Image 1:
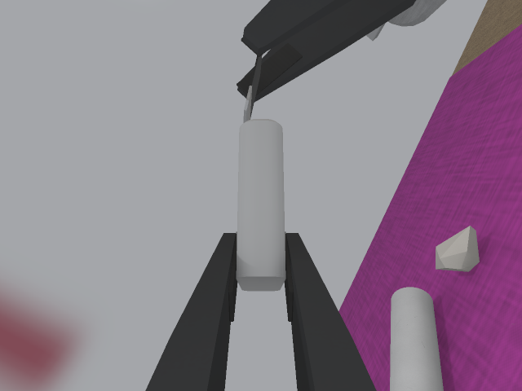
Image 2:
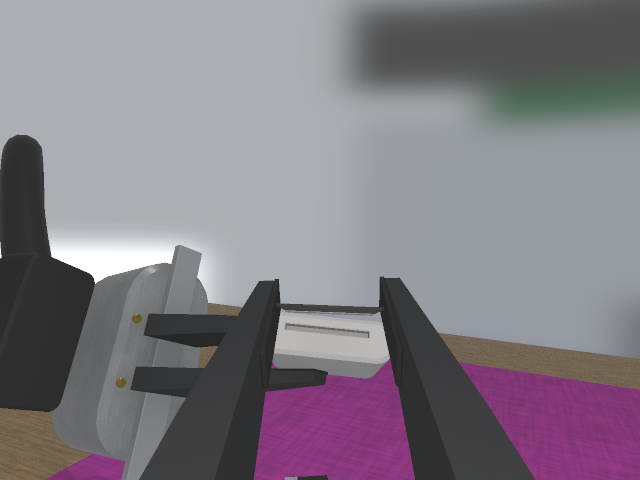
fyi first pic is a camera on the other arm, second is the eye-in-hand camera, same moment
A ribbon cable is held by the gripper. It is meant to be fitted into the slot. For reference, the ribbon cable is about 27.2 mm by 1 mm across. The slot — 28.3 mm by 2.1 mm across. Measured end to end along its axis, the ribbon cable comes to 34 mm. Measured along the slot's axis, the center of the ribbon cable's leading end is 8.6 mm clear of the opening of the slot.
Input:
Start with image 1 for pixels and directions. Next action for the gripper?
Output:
Swing the ribbon cable's back end 10.7 degrees left, pivoting on its leading end. Roll it 3.4 degrees clockwise, as seen from its back end. Move the ribbon cable 4.1 mm right and 0.6 mm toward the camera. Then guide it straight in.
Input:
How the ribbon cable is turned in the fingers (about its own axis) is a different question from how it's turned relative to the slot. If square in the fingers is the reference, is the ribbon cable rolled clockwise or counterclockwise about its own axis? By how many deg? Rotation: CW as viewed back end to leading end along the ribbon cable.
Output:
3.5 degrees clockwise
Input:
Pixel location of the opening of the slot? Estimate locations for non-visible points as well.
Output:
(255, 149)
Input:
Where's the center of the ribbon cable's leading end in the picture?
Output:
(244, 129)
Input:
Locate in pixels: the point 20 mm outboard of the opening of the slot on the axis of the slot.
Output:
(255, 102)
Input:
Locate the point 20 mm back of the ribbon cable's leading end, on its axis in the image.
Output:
(254, 84)
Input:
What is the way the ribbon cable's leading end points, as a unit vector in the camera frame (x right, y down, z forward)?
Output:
[-0.19, 0.93, -0.32]
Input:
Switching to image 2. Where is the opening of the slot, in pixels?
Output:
(327, 330)
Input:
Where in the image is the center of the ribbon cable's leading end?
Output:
(330, 312)
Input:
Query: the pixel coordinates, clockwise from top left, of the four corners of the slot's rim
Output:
(285, 323), (369, 331), (368, 337), (285, 329)
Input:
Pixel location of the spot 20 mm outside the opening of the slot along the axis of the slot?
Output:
(327, 317)
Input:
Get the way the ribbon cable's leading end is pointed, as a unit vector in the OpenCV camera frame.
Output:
[0.02, 0.20, 0.98]
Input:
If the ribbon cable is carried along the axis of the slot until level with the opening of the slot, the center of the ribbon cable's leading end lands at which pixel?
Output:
(329, 318)
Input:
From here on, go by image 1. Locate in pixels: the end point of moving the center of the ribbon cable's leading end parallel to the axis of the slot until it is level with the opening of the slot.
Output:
(244, 149)
